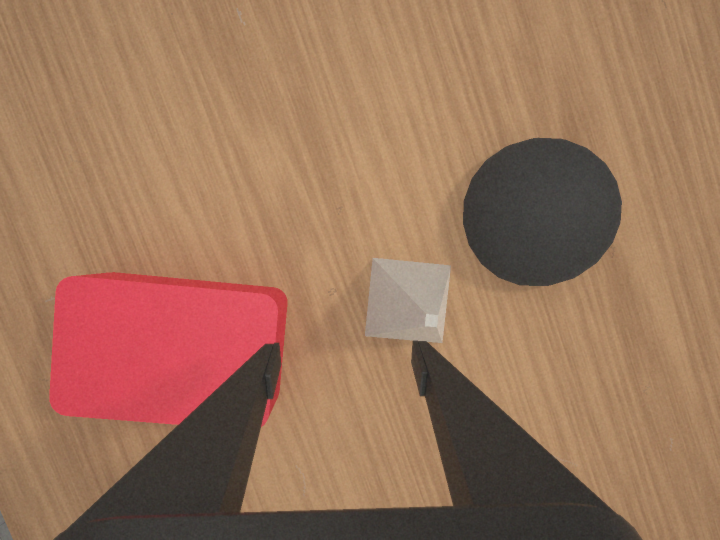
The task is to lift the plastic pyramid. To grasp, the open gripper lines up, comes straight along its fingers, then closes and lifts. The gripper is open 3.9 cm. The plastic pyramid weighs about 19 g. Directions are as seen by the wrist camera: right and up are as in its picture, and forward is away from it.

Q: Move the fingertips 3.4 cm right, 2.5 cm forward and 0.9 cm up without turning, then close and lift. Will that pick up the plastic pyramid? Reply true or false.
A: true
